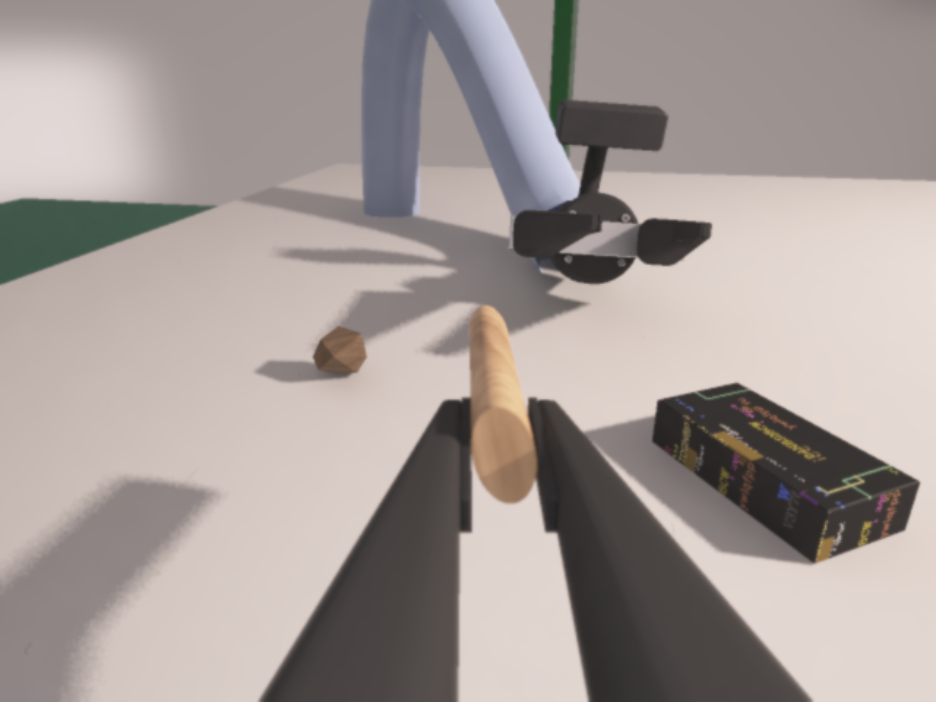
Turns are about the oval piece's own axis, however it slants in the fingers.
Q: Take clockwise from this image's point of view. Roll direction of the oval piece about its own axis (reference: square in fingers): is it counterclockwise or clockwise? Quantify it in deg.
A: 12.0° counterclockwise
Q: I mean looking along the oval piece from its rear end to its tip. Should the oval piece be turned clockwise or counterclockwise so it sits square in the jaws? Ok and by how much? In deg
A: 12.0° clockwise
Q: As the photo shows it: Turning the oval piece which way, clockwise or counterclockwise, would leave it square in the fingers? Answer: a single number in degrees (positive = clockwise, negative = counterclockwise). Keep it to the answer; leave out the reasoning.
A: +12.0
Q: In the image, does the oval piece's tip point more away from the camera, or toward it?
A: Away
